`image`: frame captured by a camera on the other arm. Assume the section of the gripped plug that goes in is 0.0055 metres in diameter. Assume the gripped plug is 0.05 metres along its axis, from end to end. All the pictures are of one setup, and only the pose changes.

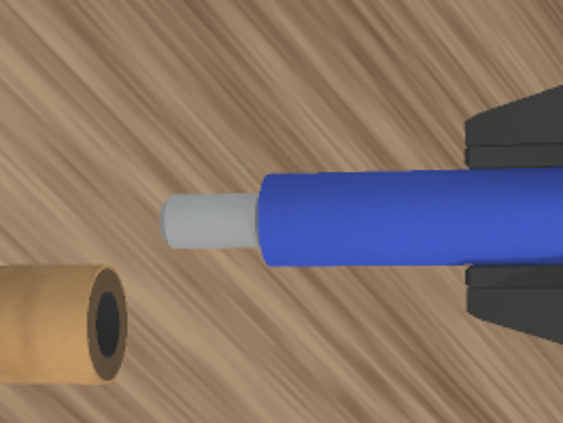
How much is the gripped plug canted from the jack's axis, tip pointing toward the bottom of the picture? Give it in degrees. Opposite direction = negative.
0

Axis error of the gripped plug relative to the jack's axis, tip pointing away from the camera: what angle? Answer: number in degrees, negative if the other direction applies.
1

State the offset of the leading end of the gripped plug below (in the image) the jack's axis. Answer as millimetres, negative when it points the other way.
-10

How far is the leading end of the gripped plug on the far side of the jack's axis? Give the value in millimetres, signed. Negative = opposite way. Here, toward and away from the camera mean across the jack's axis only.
16
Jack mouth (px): (107, 324)
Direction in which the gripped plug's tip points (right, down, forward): [-0.98, 0.00, 0.20]

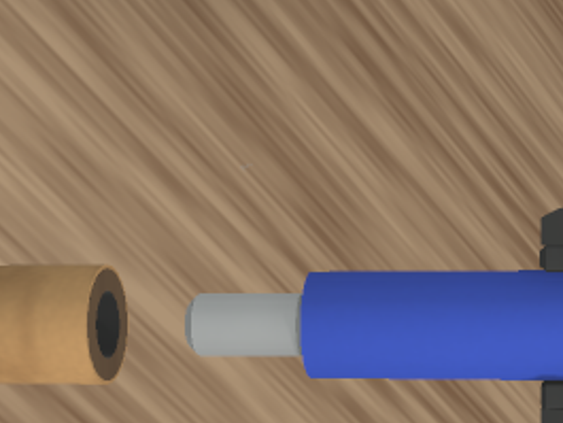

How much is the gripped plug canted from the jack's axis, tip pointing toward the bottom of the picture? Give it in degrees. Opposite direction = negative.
0

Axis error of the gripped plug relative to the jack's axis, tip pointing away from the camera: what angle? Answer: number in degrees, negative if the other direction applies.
0

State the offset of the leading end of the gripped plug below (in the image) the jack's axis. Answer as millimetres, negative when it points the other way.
0

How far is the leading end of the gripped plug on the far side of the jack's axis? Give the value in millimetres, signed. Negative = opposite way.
0
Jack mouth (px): (107, 324)
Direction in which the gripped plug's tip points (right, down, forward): [-0.98, 0.00, 0.18]

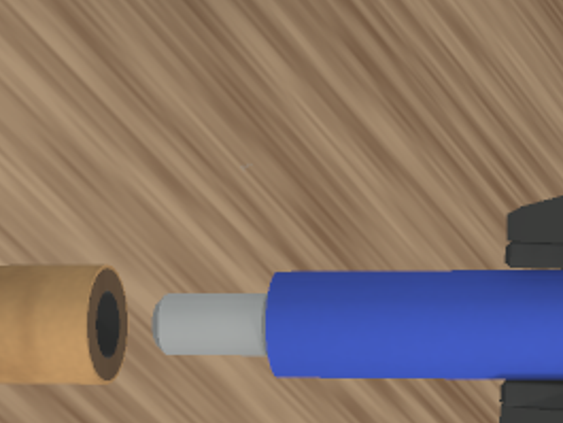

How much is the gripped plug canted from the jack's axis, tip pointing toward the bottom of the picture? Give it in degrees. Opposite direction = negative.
0

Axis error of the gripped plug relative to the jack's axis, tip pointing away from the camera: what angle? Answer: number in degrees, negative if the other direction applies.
0

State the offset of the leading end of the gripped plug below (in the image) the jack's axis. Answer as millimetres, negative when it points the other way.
0

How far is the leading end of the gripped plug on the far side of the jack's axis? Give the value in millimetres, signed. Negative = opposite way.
0
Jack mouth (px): (107, 324)
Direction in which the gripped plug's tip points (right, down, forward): [-0.98, 0.00, 0.18]
